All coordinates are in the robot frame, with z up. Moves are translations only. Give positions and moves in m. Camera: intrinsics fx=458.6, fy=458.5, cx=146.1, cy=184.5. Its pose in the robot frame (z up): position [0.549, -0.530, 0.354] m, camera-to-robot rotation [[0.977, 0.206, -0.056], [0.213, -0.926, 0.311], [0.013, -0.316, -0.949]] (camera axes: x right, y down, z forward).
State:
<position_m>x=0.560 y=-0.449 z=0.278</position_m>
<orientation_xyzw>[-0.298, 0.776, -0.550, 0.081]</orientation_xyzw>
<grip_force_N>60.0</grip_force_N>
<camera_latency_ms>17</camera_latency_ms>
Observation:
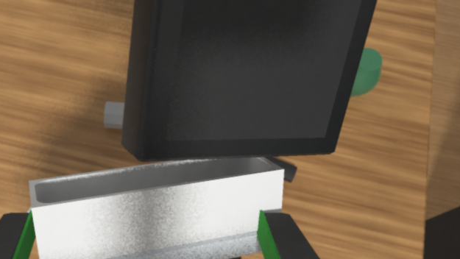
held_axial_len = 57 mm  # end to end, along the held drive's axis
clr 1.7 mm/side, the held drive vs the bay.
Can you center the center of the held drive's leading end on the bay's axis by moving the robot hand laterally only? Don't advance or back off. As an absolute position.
x=0.541 y=-0.453 z=0.276
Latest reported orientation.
[-0.298, 0.776, -0.550, 0.081]
